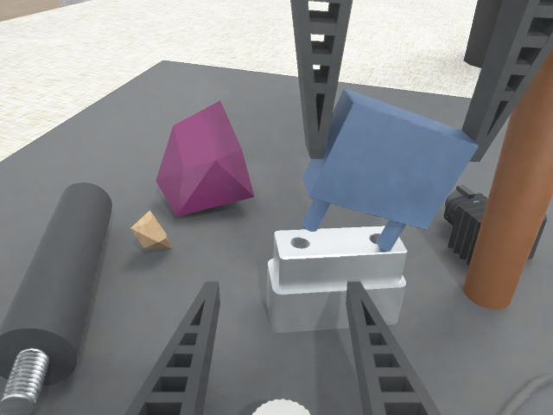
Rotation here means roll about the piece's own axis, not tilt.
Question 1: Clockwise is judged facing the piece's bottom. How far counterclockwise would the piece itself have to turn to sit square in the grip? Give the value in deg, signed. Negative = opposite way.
0
